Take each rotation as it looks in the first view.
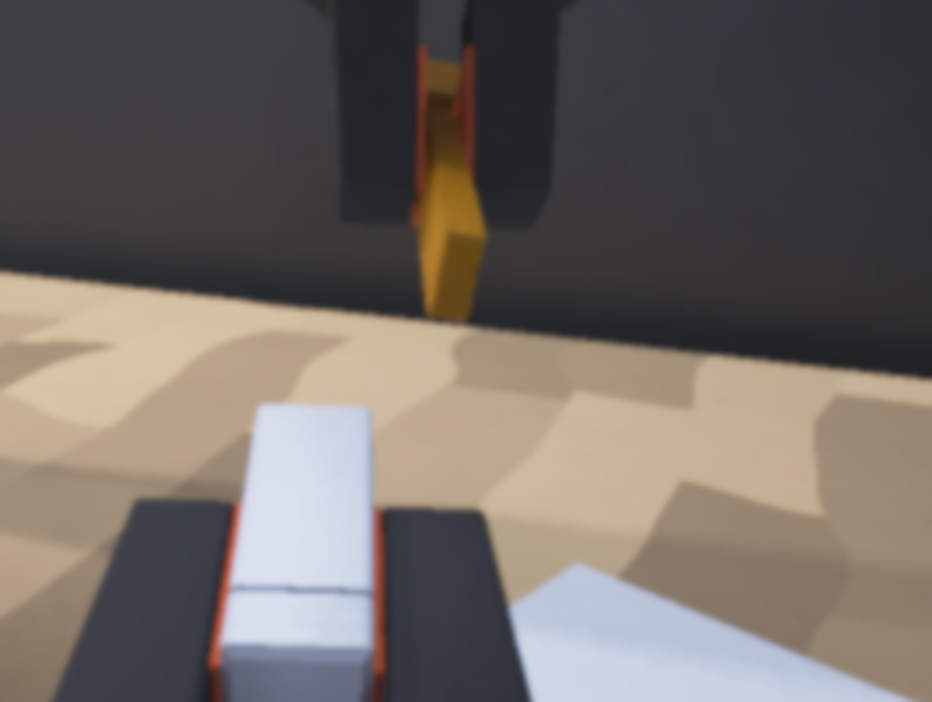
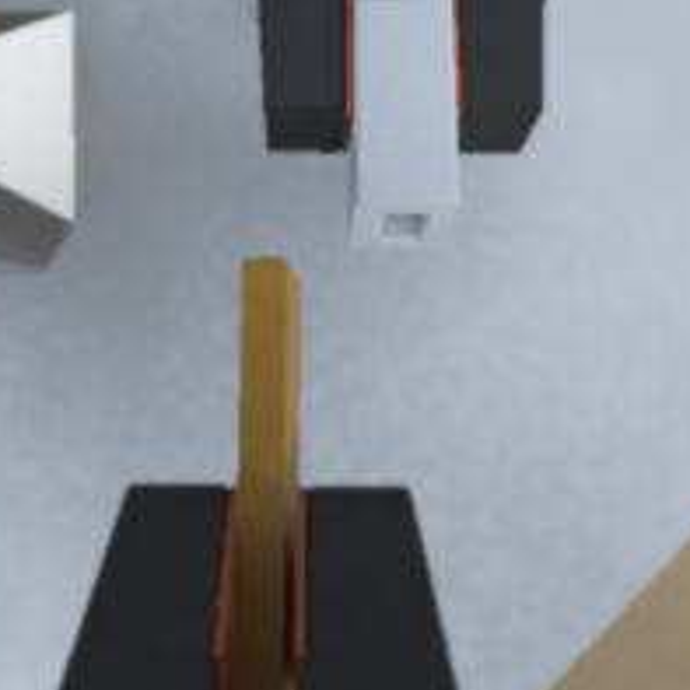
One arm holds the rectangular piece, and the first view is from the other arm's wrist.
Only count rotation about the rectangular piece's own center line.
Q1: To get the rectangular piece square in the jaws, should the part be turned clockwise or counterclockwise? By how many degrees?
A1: counterclockwise, 7.4 deg
